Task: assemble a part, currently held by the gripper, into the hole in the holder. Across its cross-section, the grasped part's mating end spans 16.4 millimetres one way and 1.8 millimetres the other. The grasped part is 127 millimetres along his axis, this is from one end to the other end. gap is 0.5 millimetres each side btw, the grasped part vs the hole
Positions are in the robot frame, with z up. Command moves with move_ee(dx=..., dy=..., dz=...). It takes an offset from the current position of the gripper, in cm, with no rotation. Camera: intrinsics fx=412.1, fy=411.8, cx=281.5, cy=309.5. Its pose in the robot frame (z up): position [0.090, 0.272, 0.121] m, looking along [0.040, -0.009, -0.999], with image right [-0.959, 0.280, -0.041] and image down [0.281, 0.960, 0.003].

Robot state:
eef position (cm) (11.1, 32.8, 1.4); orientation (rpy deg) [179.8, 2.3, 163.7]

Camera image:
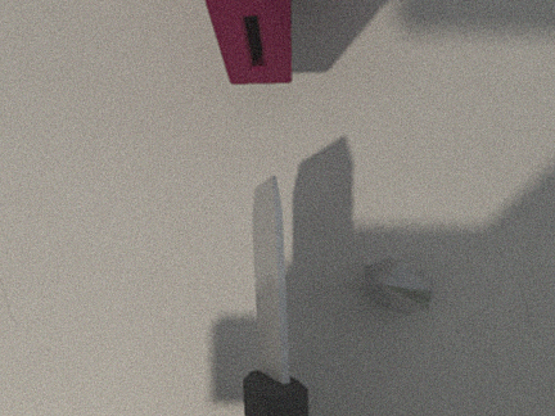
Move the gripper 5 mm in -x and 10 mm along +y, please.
move_ee(dx=-0.5, dy=1.0, dz=0.0)

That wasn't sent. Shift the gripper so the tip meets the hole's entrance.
move_ee(dx=-0.6, dy=-2.7, dz=0.7)
